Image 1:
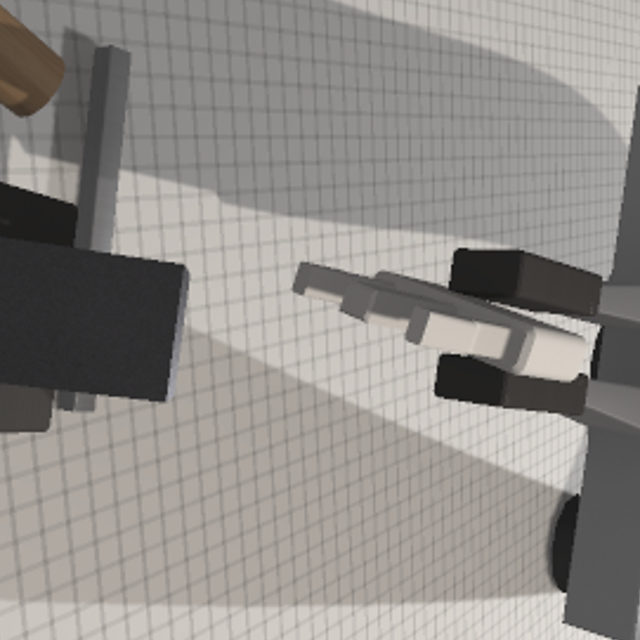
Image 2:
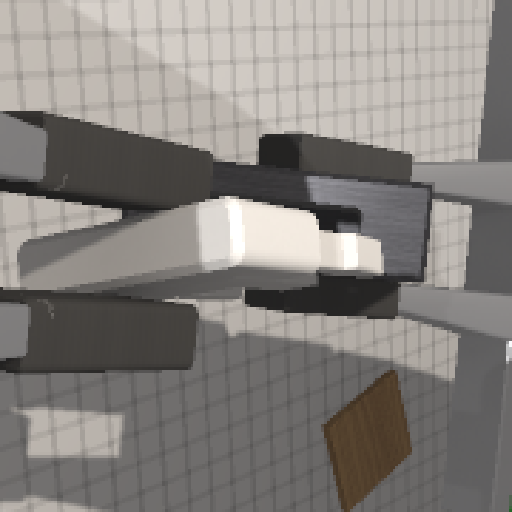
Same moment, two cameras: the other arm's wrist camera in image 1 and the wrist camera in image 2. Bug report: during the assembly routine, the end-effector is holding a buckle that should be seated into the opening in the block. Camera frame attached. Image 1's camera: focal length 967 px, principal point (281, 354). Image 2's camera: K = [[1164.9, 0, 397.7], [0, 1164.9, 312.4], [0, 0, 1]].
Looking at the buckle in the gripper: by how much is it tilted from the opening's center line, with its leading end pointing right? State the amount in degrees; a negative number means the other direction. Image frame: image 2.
31.7

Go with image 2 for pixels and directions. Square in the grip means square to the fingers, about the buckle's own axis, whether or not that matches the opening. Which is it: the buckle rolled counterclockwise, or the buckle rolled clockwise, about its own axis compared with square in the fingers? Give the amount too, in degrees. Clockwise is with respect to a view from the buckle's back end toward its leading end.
13.2 degrees counterclockwise

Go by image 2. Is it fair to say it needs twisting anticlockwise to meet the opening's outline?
No

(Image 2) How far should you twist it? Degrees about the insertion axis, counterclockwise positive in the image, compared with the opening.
-13.2

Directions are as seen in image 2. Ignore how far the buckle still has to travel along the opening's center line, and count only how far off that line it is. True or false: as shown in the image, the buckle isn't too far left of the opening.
True

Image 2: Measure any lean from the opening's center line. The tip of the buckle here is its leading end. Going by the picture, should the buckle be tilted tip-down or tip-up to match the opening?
tip-up

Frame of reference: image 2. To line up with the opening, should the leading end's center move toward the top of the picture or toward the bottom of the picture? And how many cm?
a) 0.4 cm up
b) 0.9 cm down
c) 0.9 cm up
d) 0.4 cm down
c

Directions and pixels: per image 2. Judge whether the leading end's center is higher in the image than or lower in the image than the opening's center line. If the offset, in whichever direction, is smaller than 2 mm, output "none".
Lower
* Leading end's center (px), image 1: (356, 300)
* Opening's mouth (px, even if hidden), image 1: (164, 331)
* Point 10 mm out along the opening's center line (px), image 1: (228, 340)
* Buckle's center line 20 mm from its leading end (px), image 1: (435, 317)
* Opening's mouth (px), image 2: (265, 217)
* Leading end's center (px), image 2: (300, 271)
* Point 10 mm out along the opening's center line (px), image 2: (262, 214)
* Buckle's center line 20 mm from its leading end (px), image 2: (217, 262)
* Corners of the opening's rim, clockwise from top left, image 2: (171, 187), (363, 207), (359, 246), (167, 226)
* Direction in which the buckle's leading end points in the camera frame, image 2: [0.48, 0.03, 0.88]
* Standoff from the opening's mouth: 2.7 cm
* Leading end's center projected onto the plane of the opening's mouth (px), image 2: (305, 270)
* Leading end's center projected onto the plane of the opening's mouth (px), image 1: (176, 274)

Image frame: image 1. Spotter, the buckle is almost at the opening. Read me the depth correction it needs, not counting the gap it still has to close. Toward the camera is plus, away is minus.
-7 mm

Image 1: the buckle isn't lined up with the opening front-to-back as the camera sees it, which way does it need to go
back, away from the camera
